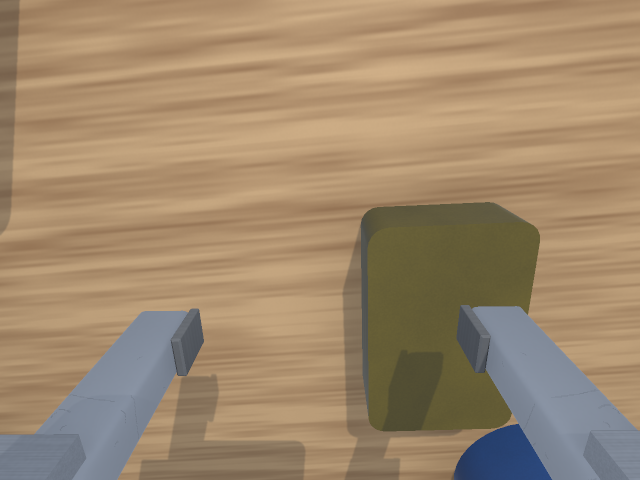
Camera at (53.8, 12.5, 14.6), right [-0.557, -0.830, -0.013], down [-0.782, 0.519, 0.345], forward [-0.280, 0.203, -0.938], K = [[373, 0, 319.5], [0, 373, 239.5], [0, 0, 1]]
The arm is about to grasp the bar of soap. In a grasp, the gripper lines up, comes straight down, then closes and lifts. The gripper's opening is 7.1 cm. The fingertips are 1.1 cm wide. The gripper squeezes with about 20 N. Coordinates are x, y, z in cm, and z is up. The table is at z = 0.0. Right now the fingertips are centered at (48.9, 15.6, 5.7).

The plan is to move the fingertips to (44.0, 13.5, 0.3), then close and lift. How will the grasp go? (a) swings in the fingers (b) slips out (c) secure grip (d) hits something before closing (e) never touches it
c

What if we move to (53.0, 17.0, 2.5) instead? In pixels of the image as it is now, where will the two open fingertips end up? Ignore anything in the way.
(120, 205) and (330, 201)

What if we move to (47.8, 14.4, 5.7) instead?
(261, 334) and (515, 331)
